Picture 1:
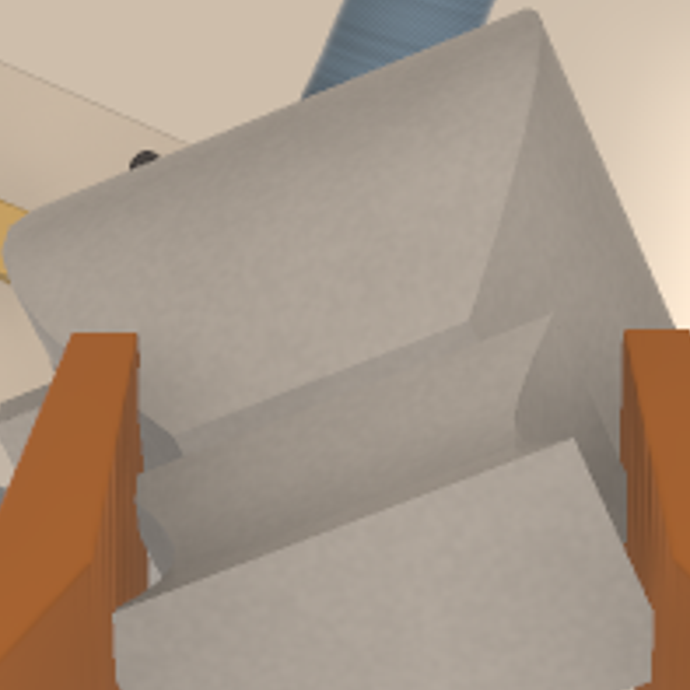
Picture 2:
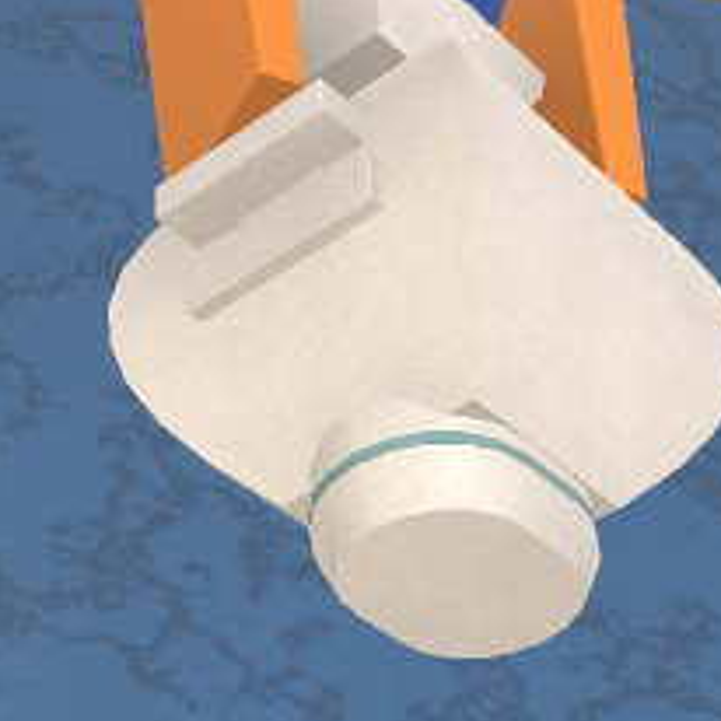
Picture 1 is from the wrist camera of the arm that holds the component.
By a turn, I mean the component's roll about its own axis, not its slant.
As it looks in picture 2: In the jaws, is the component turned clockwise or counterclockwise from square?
clockwise
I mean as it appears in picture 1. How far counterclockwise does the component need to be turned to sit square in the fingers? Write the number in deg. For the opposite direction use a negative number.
-23.0
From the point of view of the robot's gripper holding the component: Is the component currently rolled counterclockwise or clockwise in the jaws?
counterclockwise
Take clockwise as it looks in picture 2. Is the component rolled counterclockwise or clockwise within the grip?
clockwise
